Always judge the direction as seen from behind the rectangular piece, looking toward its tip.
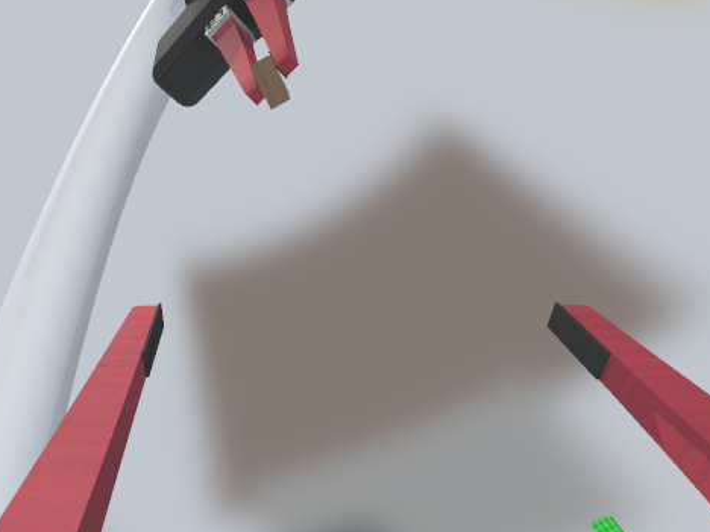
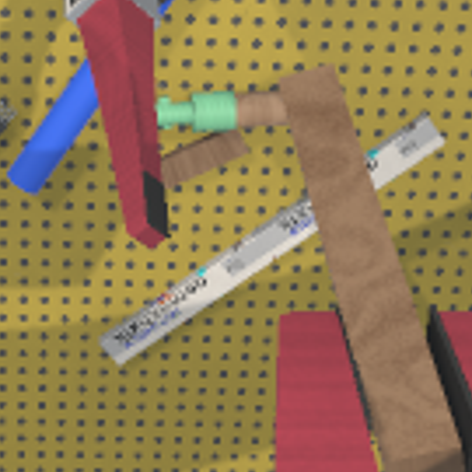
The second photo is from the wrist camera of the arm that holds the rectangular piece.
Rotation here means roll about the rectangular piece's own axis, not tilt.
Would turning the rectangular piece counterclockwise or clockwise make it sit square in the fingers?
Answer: clockwise

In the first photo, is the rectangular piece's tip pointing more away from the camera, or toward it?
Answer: toward
